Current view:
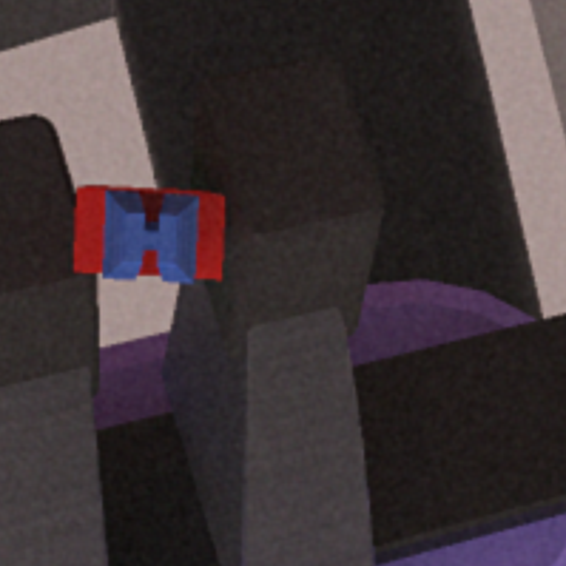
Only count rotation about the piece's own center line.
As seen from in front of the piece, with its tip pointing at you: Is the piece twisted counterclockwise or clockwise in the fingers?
Clockwise

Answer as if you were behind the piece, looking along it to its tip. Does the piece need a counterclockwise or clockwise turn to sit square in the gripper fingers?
Clockwise

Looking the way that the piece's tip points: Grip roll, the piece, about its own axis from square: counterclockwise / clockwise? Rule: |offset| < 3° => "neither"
Counterclockwise

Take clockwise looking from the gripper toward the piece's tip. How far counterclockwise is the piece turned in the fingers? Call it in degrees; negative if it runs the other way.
16.7
